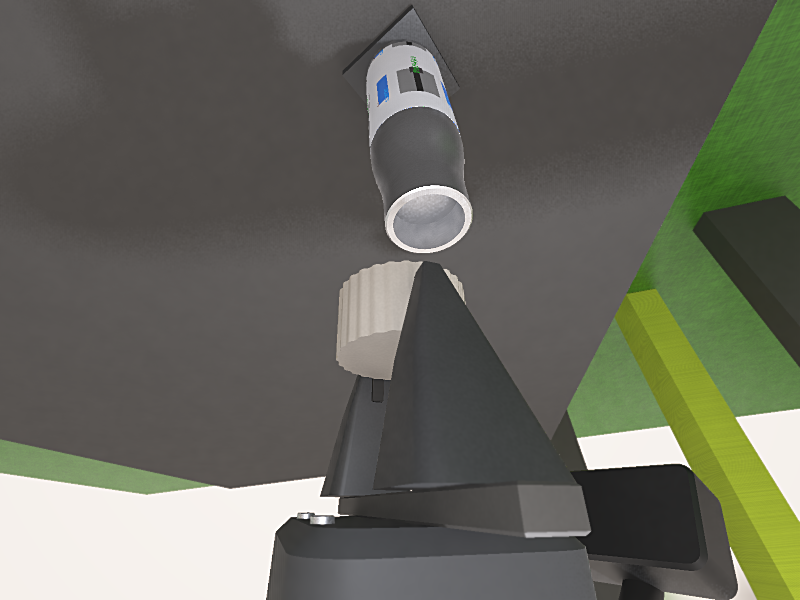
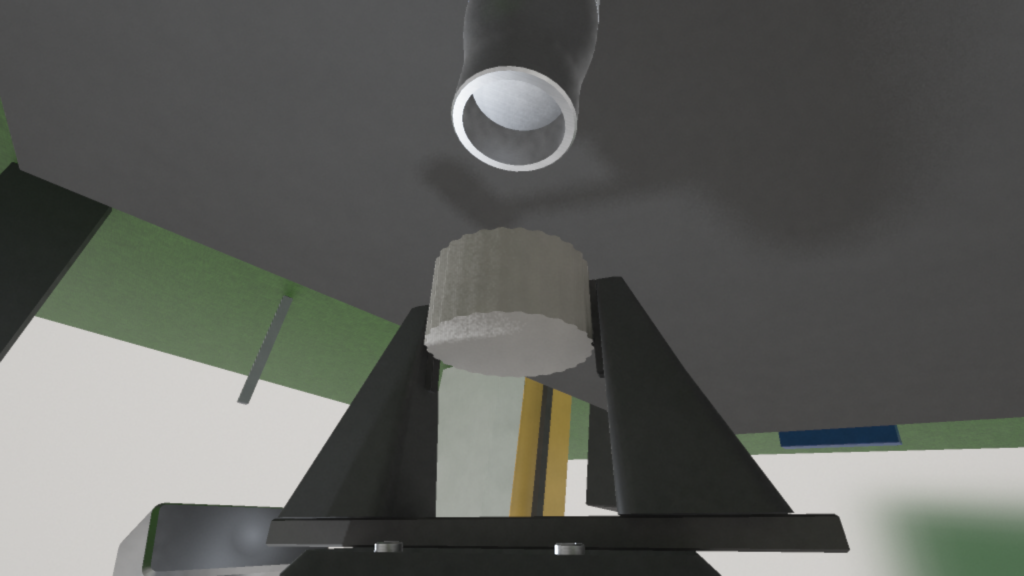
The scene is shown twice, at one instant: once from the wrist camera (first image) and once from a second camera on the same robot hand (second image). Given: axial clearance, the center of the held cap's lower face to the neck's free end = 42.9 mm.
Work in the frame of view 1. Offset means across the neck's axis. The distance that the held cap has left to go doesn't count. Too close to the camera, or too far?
Too close.
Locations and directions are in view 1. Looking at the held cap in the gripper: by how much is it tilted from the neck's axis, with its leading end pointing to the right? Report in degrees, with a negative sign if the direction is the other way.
3
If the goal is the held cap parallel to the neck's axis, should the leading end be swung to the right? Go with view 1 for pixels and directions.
No
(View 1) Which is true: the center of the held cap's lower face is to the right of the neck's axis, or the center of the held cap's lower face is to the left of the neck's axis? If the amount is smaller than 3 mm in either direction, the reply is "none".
Left
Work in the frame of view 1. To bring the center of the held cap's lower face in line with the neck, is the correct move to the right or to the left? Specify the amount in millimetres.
14.9 mm right
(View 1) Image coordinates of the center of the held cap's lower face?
(401, 297)
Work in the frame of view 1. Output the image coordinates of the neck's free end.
(429, 223)
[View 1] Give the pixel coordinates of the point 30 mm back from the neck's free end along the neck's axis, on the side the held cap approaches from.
(438, 276)
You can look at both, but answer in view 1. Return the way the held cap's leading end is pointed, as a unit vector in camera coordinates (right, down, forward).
[-0.03, -0.87, 0.50]
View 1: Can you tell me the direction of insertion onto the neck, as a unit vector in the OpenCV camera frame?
[-0.08, -0.82, 0.57]
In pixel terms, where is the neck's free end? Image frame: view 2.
(513, 127)
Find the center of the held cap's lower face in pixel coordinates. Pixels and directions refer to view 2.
(511, 274)
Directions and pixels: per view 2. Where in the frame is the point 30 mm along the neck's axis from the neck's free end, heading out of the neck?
(499, 202)
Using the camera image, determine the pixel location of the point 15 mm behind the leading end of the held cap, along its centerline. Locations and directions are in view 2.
(509, 321)
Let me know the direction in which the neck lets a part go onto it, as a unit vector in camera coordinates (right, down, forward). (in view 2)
[0.13, -0.86, 0.49]
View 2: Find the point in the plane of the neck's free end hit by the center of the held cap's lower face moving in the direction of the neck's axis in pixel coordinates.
(527, 166)
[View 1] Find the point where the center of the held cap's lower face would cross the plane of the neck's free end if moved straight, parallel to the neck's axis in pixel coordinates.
(393, 216)
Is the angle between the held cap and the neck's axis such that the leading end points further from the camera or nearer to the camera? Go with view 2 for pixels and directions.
Further
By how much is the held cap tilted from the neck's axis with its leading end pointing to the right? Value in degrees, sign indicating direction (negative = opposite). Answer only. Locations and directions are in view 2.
-5
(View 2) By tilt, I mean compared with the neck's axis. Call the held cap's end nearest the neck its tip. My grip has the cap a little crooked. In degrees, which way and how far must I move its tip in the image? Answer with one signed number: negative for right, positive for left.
-5°
